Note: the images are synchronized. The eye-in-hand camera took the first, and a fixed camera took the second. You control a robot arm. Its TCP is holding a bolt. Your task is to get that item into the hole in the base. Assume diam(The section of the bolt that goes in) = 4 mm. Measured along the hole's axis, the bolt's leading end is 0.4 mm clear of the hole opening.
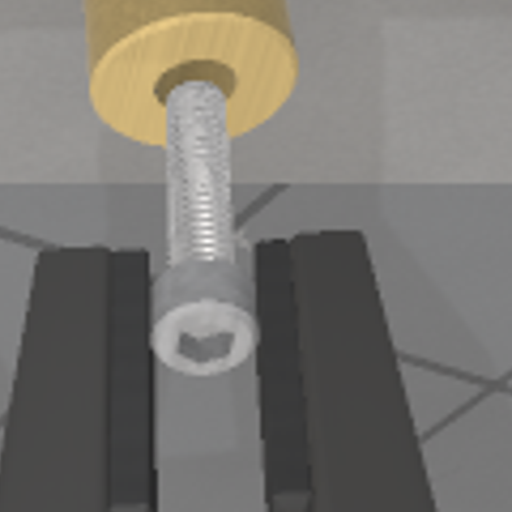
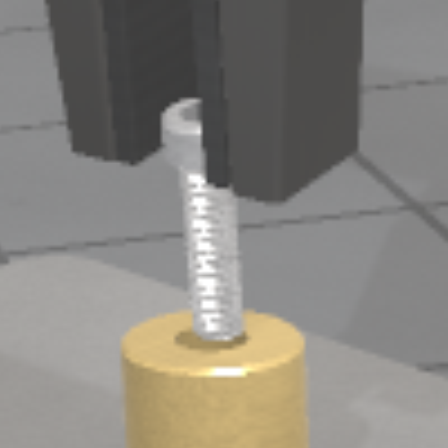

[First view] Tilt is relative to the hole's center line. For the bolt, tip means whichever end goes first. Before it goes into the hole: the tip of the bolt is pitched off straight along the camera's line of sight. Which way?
Away from the lens

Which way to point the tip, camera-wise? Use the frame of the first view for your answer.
Toward the camera.

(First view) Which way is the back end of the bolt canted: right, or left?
It's canted left.

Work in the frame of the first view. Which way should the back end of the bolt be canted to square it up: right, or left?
It should be canted right.

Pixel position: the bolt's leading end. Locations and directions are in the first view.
(195, 100)

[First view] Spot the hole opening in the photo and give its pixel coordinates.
(195, 86)

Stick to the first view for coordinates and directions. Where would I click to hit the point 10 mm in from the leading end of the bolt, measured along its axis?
(200, 220)

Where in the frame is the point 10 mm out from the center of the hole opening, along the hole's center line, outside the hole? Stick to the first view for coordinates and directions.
(212, 219)

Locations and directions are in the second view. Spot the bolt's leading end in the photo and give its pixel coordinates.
(218, 329)

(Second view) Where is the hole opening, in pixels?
(211, 338)

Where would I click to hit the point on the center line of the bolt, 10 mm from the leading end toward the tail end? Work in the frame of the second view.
(209, 215)

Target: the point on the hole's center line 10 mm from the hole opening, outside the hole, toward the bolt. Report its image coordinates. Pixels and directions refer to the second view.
(205, 215)

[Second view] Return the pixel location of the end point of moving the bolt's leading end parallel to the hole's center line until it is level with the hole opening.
(219, 335)

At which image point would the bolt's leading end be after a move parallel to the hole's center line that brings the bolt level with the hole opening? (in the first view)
(195, 94)
